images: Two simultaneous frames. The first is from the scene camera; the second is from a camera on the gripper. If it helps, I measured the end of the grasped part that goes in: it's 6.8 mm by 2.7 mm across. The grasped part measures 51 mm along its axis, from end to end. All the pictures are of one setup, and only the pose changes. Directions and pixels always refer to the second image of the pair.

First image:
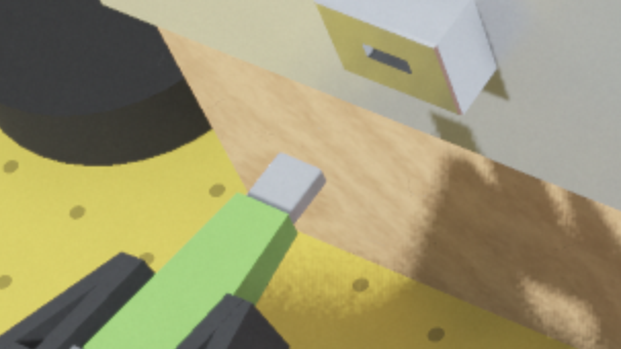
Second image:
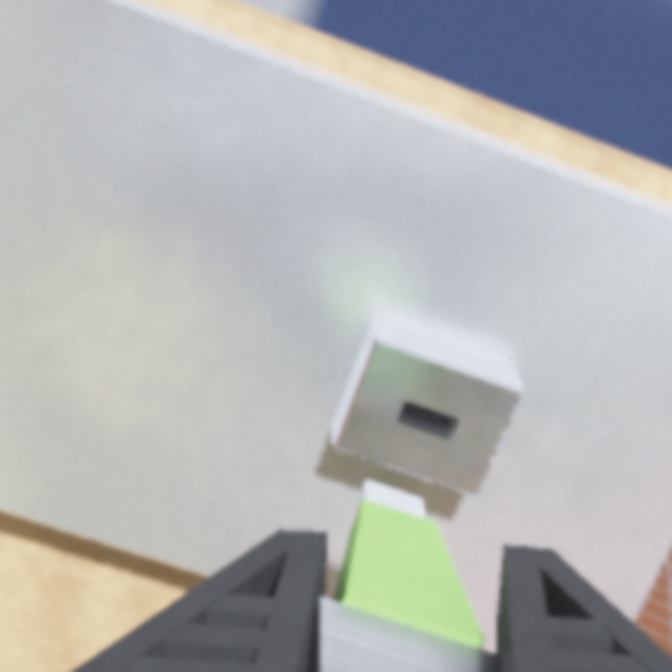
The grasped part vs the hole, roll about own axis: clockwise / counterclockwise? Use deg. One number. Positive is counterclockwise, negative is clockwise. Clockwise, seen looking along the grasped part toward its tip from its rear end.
0
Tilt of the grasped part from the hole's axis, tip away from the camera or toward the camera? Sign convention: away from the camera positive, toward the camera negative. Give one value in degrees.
+1
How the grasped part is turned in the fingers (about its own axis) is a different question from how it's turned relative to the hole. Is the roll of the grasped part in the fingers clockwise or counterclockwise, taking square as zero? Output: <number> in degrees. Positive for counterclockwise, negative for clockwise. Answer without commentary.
-17
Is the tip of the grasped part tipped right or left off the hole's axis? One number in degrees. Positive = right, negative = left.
+1

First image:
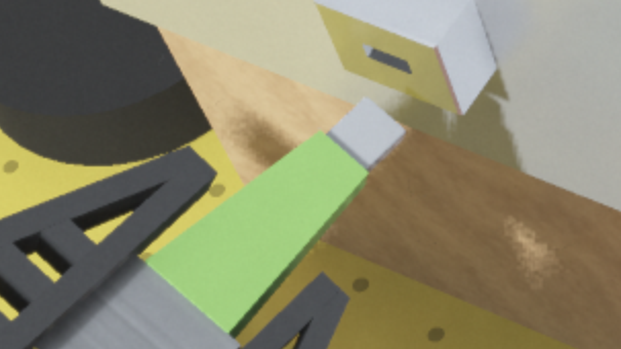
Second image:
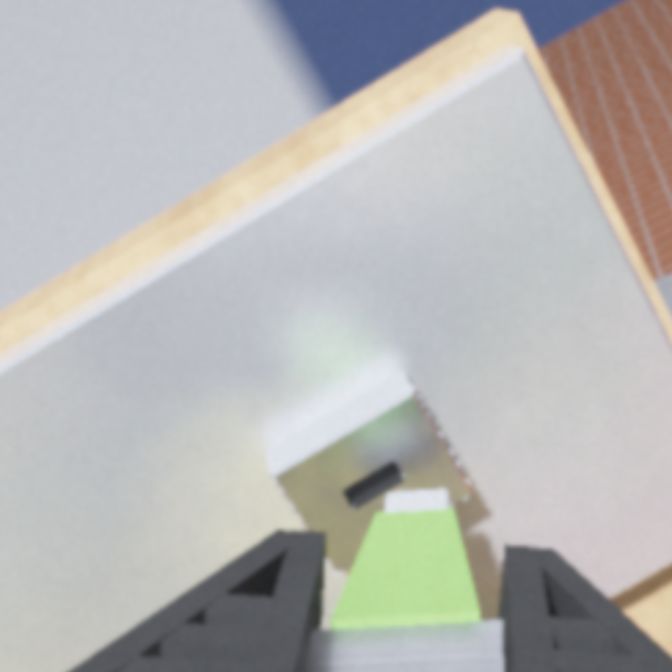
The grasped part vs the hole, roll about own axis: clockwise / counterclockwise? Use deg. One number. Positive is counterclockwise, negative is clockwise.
-25
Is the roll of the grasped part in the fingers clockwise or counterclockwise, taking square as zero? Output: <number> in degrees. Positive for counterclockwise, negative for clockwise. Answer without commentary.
+8
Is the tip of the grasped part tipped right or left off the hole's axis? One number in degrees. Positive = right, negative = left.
+9
